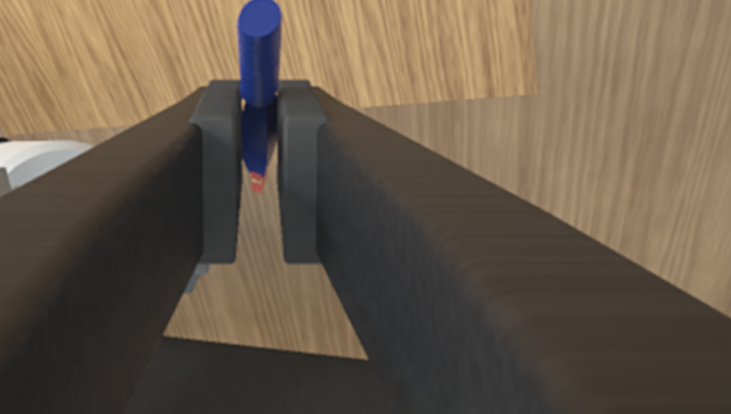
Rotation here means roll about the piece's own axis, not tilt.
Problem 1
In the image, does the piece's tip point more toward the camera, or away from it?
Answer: Away

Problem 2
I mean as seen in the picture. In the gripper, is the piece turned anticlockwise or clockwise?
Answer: Clockwise
